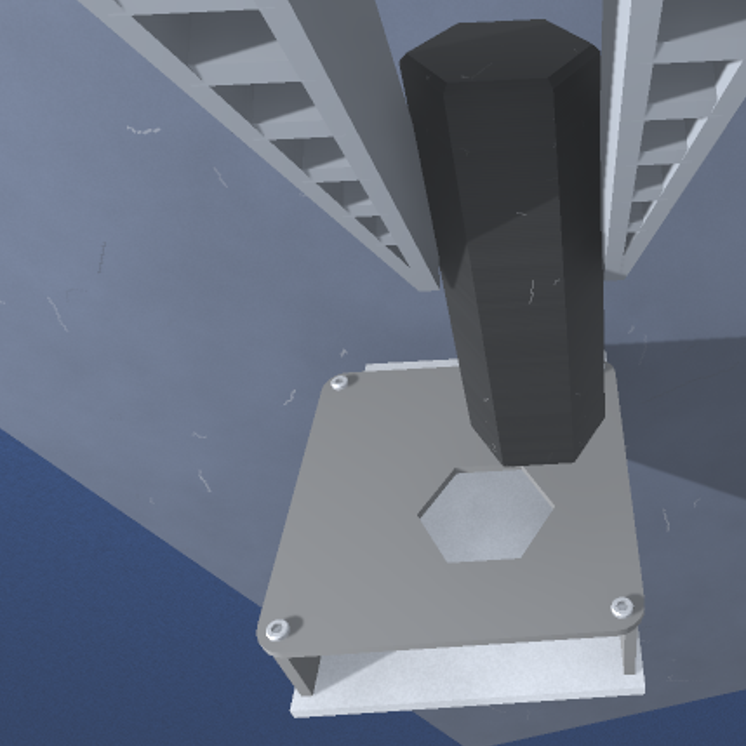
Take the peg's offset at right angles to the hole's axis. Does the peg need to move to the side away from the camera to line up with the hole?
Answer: No
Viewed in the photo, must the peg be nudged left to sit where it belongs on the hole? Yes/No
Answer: Yes
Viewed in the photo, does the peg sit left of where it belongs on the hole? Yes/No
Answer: No
